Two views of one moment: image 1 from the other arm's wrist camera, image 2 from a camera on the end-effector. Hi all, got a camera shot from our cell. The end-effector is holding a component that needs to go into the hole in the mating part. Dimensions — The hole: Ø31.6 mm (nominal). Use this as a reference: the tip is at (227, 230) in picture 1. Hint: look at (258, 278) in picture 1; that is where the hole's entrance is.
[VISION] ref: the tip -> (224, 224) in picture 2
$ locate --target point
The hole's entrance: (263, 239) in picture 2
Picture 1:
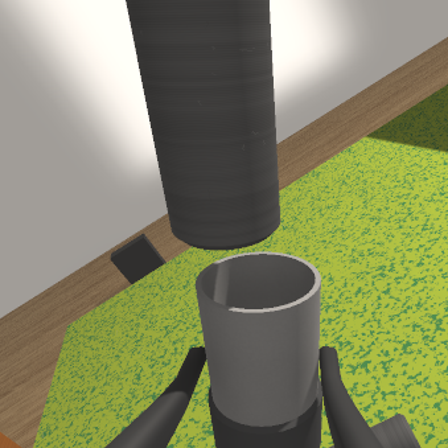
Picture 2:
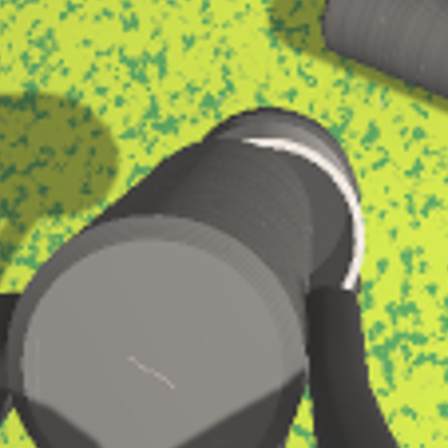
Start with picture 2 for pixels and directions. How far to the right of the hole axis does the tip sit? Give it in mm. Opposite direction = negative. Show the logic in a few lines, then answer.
Tip at (224, 224), hole at (263, 239)
Gap along the axis ≈ 14.0 mm
Pushed straight in, it lands at (228, 212)
Its miss has a component of 34.5 px to the left
Scale that way ≈ 5.87 px/mm
Offset = 34.5 / 5.87 = 5.9 mm
Final answer: -5.9

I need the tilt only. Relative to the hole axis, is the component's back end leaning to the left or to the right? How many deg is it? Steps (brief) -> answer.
Tip at (224, 224)
50 mm back along its center line: (195, 283)
If it were straight, that would be at (205, 283)
The difference has a component of 9.7 px to the left
At about 8.17 px/mm, that's 9.7 / 8.17 = 1.2 mm
Its back end leans asin(1.2 / 50) = 1° that way, so its tip points to the right
Final answer: 1° left

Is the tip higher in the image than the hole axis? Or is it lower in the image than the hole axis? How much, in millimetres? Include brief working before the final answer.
Tip at (224, 224), hole at (263, 239)
Gap along the axis ≈ 14.0 mm
Pushed straight in, it lands at (228, 212)
Its miss has a component of 27.0 px toward the top of the picture
Scale that way ≈ 5.81 px/mm
Offset = 27.0 / 5.81 = 4.6 mm
Final answer: 4.6 mm higher
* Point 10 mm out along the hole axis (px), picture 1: (256, 245)
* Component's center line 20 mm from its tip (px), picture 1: (217, 151)
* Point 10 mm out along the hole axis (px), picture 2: (262, 248)
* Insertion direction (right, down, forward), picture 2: [-0.01, -0.13, 0.99]
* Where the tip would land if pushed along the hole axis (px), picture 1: (232, 277)

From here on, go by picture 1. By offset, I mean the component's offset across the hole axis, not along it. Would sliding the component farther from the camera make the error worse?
Yes

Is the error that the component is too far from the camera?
Yes
